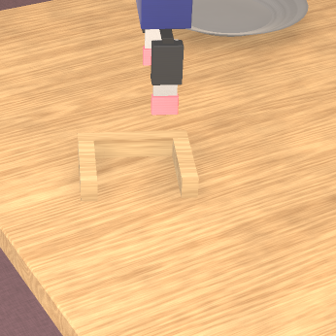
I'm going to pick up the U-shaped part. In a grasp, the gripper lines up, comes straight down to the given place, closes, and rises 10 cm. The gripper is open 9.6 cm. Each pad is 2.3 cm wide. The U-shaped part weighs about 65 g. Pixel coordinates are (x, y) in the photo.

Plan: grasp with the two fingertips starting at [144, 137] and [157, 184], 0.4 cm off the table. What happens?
It's held firmly, and lifts cleanly.
